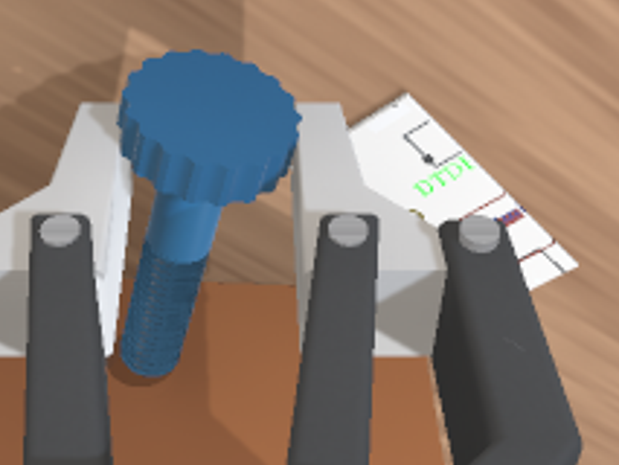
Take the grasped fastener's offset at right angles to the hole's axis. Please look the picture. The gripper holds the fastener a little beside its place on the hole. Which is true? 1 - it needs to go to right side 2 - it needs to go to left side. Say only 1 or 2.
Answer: 2

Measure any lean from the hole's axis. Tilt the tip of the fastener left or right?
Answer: Right

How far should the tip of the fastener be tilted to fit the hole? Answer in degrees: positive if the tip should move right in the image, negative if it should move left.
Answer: +9°
